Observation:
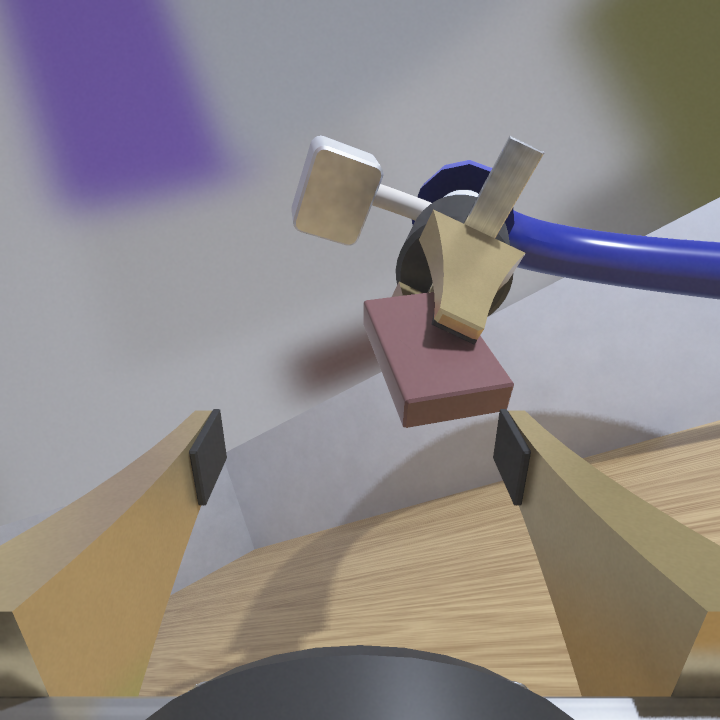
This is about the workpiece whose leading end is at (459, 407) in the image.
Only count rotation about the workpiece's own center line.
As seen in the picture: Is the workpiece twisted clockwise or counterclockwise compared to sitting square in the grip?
Counterclockwise
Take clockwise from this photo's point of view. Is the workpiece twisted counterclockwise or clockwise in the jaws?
Counterclockwise
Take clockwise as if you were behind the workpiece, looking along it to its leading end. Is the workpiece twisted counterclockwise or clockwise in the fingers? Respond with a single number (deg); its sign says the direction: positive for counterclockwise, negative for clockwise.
-22
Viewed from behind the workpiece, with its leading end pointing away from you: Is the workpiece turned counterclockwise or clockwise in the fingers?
Clockwise
